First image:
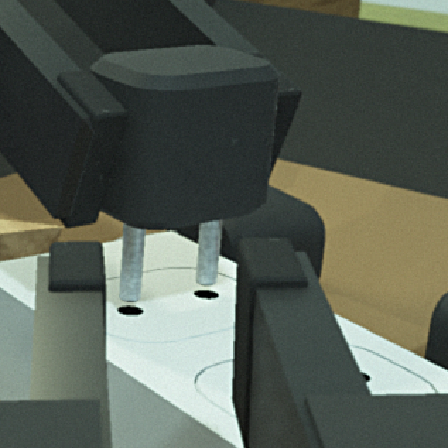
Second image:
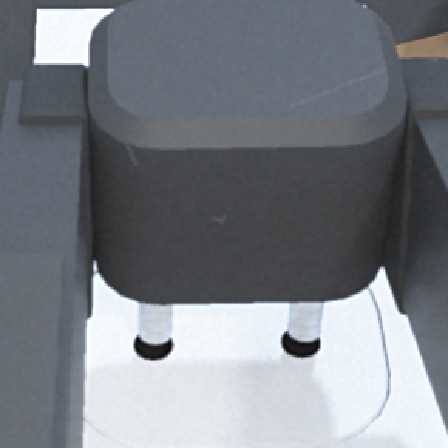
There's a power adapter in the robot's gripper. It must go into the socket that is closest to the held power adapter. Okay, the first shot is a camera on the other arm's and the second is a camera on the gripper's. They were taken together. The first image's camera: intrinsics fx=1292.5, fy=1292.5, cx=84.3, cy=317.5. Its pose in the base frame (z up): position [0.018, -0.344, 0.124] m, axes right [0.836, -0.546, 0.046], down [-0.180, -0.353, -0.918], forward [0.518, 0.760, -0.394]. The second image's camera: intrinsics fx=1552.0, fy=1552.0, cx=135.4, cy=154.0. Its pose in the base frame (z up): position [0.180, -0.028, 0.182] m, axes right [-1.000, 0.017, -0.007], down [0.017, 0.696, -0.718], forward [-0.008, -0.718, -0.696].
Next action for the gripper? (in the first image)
It's lined up and straight, so slide it straight in.
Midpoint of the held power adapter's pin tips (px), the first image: (168, 291)
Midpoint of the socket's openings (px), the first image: (169, 302)
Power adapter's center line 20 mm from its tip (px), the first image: (175, 195)
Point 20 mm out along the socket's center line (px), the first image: (176, 207)
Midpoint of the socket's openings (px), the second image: (227, 343)
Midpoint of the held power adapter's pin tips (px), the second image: (229, 332)
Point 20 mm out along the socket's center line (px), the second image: (232, 238)
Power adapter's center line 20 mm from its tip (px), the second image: (235, 224)
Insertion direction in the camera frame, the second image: [0.01, 0.72, 0.70]
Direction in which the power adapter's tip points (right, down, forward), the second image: [0.01, 0.72, 0.70]
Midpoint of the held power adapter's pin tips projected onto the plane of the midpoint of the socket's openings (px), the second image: (229, 344)
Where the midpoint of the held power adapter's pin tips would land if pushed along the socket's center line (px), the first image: (167, 302)
